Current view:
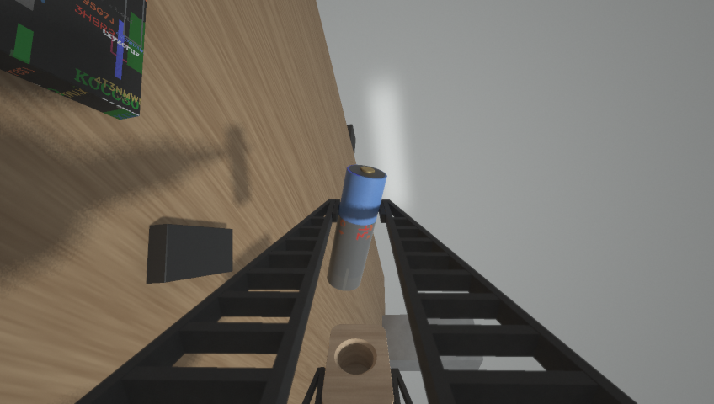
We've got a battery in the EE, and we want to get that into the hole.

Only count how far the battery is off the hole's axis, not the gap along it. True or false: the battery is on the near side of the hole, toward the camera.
False
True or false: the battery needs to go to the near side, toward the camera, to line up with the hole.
True
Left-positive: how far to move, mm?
-7 mm
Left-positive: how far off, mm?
7 mm
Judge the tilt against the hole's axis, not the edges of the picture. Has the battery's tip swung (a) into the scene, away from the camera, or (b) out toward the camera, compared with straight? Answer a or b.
a
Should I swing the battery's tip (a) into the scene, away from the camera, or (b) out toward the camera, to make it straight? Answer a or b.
b
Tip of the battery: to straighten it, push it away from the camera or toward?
Toward
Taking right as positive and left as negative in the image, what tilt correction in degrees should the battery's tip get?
10.5°
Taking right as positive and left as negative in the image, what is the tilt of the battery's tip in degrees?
-10.5°
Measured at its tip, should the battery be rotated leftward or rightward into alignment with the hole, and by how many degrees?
Rightward, 10.5°
